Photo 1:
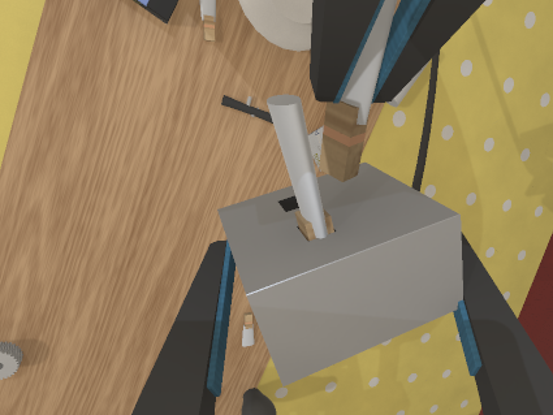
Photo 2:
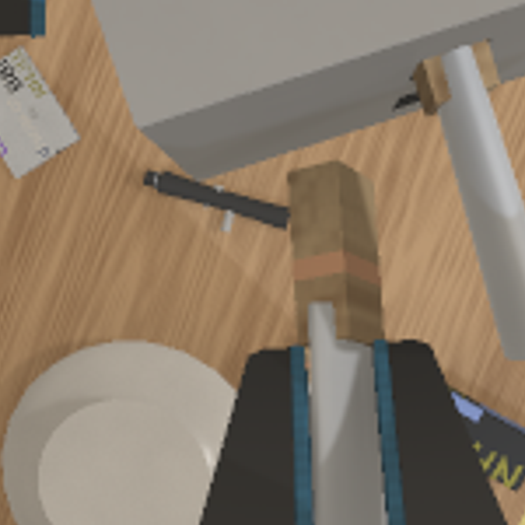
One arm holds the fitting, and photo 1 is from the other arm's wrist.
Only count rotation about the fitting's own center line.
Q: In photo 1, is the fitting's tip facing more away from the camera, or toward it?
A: away
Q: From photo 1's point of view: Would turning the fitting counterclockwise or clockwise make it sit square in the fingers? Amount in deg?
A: clockwise, 28 degrees
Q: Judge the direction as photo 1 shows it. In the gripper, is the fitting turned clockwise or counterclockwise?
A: counterclockwise
